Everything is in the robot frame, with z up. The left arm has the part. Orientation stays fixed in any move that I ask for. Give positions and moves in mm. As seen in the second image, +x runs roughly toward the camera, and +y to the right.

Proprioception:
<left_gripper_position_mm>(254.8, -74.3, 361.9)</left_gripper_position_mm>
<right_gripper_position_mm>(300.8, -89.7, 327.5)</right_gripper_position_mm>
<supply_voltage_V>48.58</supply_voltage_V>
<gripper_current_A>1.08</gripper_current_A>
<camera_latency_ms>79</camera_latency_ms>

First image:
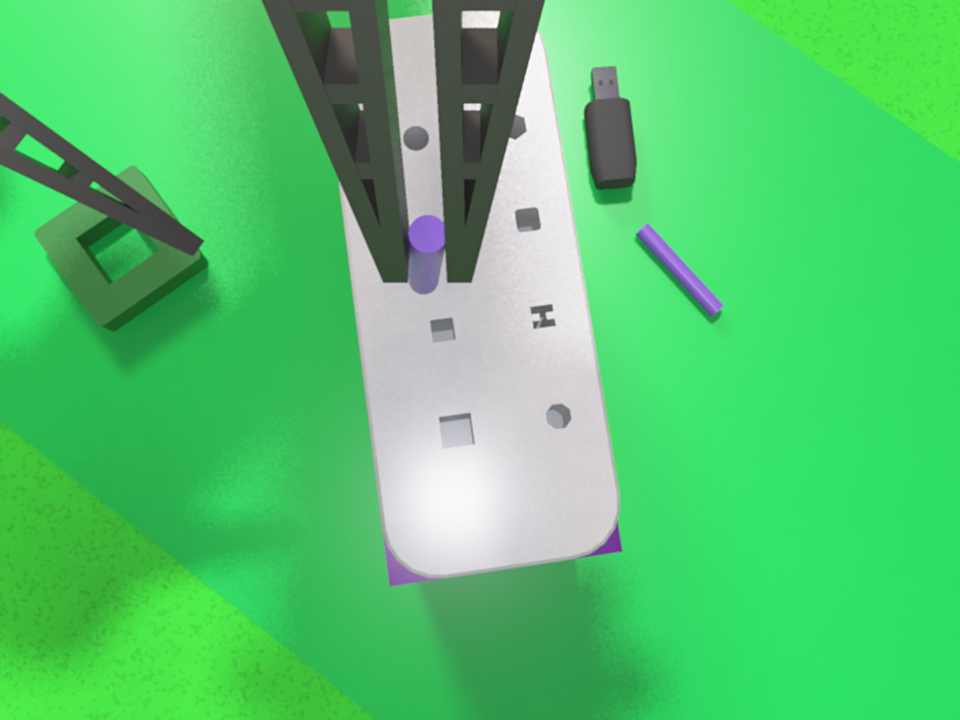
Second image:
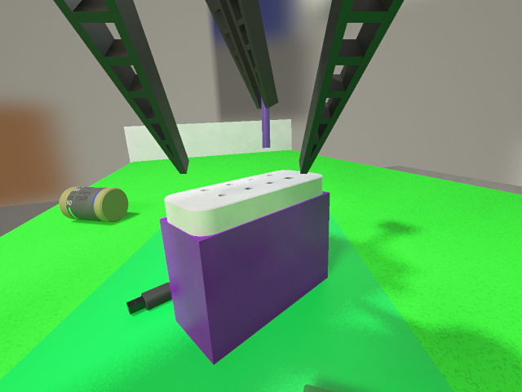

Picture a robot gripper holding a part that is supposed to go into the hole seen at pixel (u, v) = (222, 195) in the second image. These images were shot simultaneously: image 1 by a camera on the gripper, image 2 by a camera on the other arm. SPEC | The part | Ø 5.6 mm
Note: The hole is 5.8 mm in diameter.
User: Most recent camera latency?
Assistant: 79 ms
